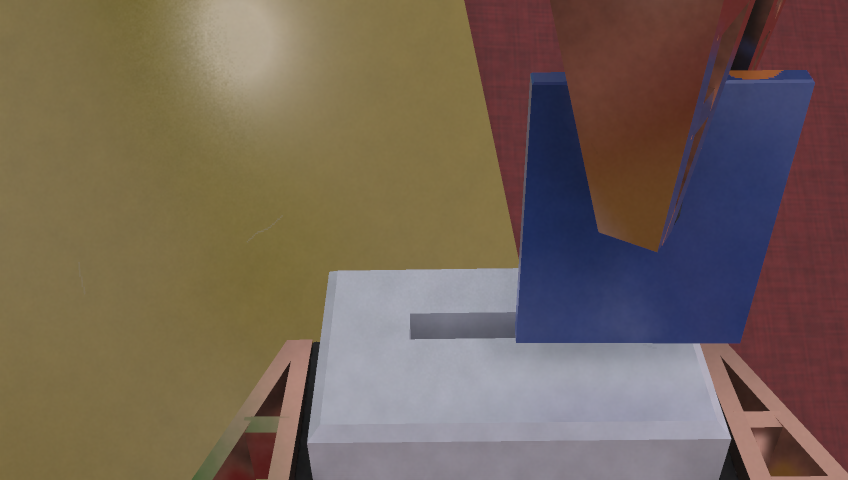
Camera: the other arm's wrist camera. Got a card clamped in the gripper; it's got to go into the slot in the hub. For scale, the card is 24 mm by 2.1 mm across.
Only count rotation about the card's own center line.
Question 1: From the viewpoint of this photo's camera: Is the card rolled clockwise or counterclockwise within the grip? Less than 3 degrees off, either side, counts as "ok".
Counterclockwise
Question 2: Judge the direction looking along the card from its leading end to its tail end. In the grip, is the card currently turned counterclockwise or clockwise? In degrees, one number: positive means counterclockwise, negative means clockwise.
-31
